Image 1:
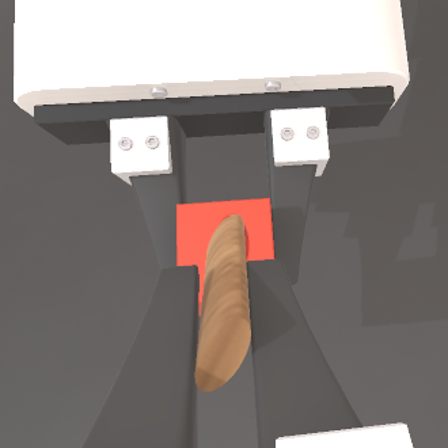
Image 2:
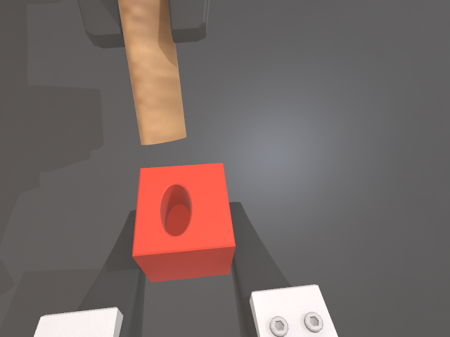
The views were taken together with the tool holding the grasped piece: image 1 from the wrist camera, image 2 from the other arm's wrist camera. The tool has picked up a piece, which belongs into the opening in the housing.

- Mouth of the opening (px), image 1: (233, 243)
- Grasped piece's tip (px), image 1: (225, 241)
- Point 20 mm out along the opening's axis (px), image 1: (226, 222)
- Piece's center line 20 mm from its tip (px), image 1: (224, 284)
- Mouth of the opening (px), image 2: (175, 207)
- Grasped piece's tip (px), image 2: (165, 140)
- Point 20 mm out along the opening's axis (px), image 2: (166, 165)
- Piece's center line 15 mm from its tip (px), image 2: (156, 72)
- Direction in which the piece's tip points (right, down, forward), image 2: [0.09, 0.97, 0.24]
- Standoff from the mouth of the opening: 23 mm
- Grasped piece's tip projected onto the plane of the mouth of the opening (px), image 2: (175, 192)
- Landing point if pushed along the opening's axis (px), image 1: (233, 262)
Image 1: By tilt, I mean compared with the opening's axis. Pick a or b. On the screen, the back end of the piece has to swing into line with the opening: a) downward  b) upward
b
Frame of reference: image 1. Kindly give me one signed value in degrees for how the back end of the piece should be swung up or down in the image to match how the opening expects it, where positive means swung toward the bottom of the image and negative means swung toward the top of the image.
-40°
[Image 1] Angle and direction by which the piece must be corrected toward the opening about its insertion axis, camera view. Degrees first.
29° counterclockwise
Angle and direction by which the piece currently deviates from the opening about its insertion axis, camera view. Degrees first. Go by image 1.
29° clockwise
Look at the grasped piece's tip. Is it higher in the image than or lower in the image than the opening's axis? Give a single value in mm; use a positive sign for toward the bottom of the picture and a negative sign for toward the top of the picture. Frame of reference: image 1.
+5
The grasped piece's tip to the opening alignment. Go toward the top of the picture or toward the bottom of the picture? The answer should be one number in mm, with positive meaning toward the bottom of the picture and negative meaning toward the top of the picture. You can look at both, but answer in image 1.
-5
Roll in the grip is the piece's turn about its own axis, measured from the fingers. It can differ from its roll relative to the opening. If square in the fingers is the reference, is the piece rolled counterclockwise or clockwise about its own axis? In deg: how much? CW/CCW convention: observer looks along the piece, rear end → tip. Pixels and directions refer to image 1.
28 deg clockwise
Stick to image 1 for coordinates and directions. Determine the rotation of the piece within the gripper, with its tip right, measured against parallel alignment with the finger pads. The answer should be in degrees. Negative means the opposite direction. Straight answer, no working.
0
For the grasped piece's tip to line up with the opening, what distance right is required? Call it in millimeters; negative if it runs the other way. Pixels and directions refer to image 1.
0
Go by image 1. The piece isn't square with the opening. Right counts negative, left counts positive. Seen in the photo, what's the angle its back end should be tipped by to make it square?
6°
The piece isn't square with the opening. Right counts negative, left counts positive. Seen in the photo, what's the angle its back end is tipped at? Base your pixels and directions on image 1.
-6°
